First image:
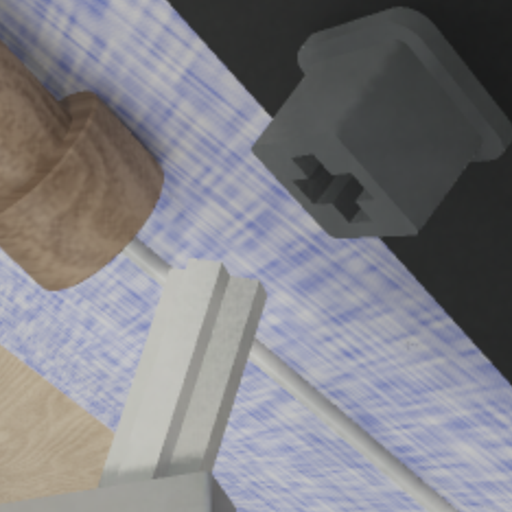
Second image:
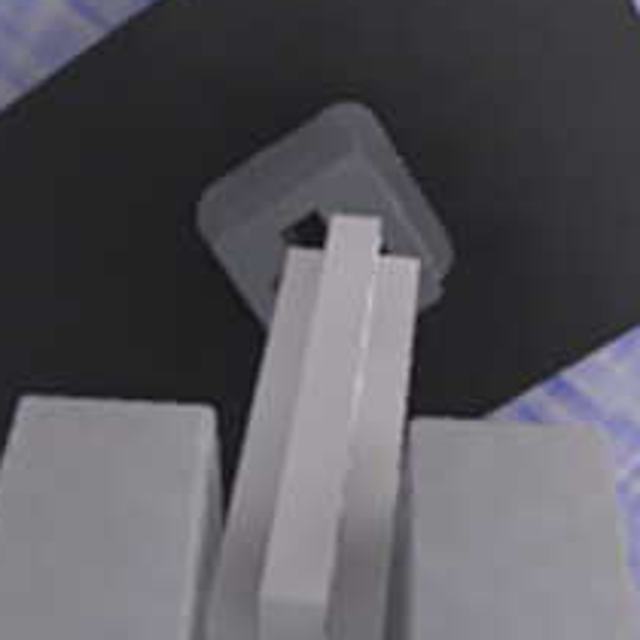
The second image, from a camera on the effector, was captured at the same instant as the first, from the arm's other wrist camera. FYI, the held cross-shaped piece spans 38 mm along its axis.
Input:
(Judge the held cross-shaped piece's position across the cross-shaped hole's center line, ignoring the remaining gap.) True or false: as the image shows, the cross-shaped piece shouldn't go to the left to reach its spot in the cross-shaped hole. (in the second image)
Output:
False

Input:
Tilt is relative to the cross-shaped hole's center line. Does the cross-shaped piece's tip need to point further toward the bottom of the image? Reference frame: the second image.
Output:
Yes

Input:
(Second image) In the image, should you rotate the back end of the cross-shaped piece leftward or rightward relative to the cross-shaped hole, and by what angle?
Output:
Rightward, 7°

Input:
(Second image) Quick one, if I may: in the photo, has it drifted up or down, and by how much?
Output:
Up, 3.3 mm

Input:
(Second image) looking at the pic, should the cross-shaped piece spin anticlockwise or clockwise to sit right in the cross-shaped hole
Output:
anticlockwise
